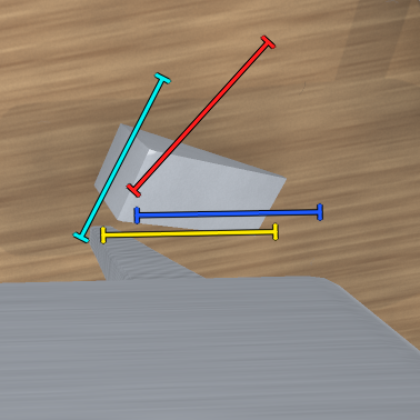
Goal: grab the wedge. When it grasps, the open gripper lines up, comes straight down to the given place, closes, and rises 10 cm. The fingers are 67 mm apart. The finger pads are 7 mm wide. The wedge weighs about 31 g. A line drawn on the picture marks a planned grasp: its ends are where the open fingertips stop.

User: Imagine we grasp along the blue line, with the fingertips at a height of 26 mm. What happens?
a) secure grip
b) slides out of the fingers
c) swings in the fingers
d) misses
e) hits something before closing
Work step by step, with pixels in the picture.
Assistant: Open fingertips: [136, 215] and [319, 212]
Way in: a finger hits the wedge at [130, 215].
Answer: e
